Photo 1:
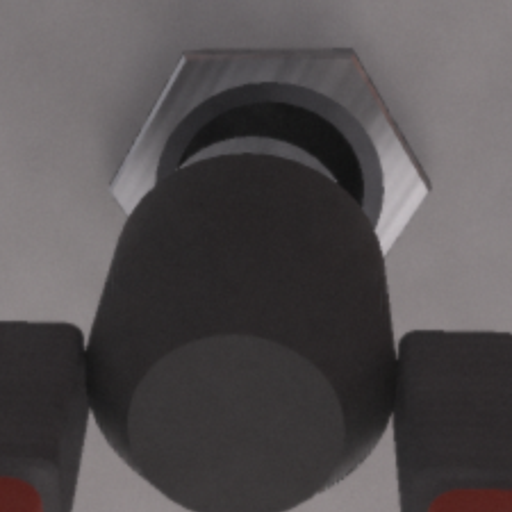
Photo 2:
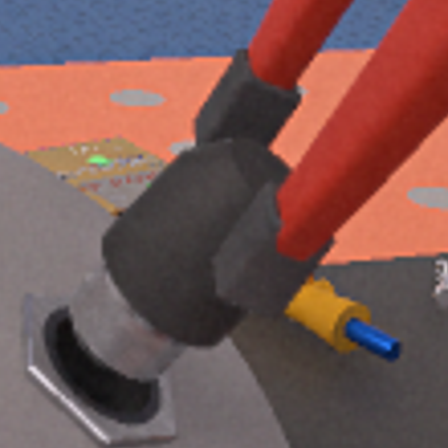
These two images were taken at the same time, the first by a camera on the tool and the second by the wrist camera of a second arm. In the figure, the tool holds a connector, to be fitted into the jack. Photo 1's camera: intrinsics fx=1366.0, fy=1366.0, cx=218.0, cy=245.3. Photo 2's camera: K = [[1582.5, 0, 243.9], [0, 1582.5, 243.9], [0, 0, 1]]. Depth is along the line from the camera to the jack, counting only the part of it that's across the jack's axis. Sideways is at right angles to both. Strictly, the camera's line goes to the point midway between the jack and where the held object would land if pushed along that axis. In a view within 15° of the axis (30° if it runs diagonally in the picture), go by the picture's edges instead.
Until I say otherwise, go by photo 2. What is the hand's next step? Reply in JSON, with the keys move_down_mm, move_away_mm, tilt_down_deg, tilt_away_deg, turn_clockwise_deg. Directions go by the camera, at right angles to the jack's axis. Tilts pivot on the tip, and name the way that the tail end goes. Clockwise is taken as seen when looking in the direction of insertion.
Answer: {"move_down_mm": 1.9, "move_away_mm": -0.5, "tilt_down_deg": 0, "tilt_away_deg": -1, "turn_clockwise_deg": 0}
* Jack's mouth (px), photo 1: (269, 191)
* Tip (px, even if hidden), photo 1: (254, 216)
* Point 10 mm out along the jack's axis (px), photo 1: (267, 233)
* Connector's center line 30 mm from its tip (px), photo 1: (240, 373)
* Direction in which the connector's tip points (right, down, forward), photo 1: [0.06, -0.42, 0.91]
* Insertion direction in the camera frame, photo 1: [0.04, -0.42, 0.91]
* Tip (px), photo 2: (107, 343)
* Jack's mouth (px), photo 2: (103, 364)
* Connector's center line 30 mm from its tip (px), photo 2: (235, 214)
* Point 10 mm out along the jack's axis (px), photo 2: (144, 324)
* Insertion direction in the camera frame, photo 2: [-0.65, 0.63, 0.43]
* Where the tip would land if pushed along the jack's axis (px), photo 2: (95, 354)
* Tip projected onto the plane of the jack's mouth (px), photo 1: (254, 204)

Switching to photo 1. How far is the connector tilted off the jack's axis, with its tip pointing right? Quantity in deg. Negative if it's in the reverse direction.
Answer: 0.8

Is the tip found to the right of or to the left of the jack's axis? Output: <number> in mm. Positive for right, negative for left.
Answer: -1.4
